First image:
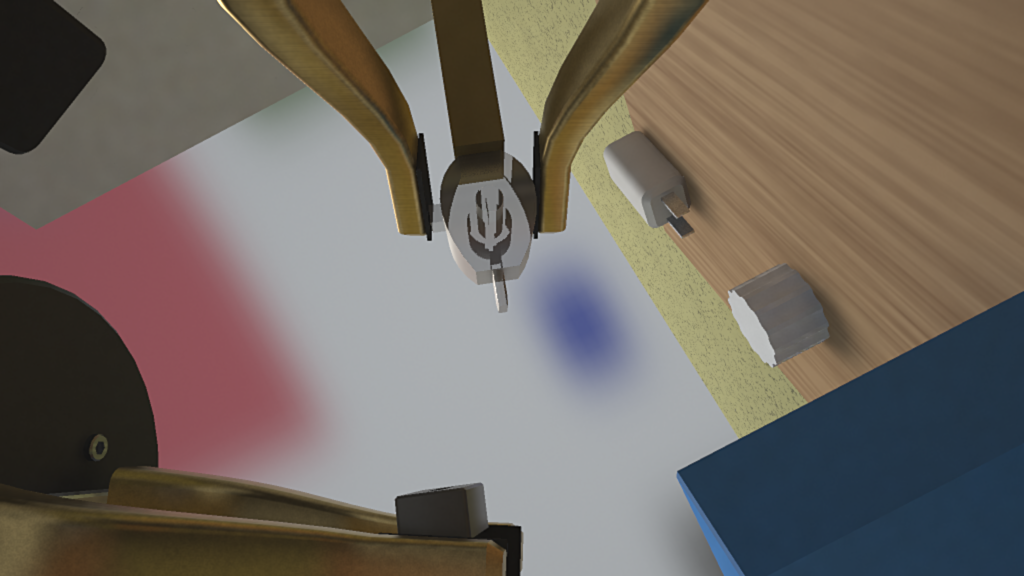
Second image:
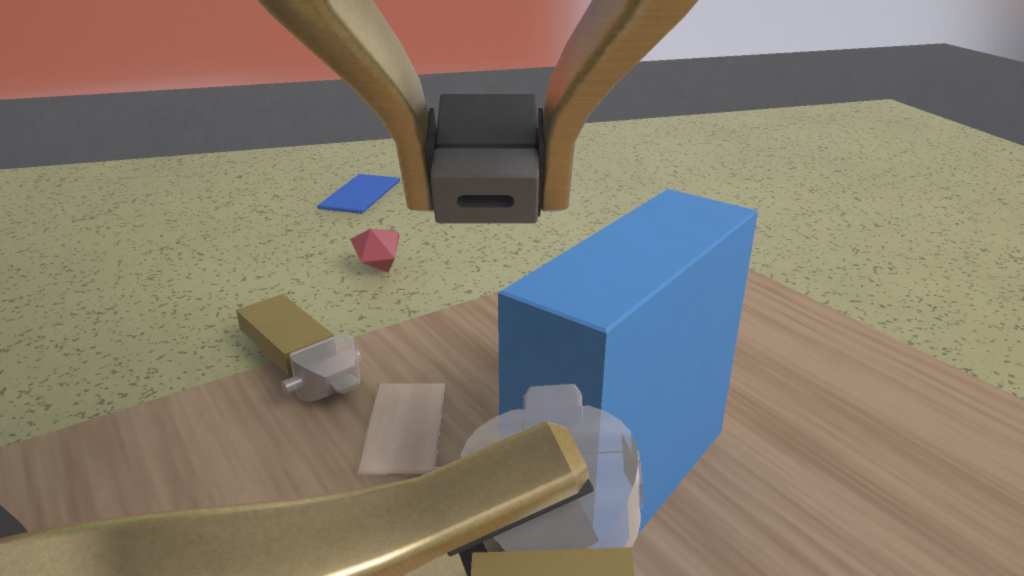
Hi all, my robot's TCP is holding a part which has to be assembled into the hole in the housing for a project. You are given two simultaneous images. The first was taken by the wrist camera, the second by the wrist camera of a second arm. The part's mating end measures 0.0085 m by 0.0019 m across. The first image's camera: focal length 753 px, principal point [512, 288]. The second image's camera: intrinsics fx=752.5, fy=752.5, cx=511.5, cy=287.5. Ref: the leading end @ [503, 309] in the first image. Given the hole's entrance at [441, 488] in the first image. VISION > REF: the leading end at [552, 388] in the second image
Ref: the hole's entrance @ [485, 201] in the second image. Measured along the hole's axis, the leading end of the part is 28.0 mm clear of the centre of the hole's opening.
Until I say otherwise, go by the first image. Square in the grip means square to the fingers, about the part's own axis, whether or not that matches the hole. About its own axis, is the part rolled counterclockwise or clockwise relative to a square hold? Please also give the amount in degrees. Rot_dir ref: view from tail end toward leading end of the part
counterclockwise, 1°
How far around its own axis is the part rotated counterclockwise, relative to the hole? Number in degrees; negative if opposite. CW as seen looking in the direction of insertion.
8
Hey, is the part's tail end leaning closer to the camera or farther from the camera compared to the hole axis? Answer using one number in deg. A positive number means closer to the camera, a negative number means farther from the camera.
1
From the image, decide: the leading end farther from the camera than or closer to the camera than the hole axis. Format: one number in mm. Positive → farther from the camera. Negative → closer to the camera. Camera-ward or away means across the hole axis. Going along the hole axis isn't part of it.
8.2
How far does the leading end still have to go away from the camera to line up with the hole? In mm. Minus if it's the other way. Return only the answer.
-8.2
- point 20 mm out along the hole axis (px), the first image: [427, 358]
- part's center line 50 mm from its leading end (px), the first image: [461, 45]
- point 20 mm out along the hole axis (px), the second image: [482, 294]
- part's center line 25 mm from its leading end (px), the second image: [554, 552]
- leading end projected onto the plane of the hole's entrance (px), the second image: [546, 253]
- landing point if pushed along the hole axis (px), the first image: [525, 476]
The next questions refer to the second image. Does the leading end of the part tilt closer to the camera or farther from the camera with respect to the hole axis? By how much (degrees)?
farther, 1°
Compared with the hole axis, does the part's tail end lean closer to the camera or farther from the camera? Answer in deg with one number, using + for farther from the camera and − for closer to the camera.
-1
